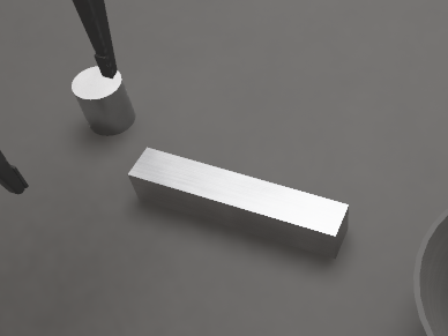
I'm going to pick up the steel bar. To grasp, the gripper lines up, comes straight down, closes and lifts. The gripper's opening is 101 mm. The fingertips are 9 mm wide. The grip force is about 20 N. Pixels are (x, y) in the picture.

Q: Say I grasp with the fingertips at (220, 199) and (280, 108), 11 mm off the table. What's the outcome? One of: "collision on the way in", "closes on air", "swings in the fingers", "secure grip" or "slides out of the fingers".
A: collision on the way in
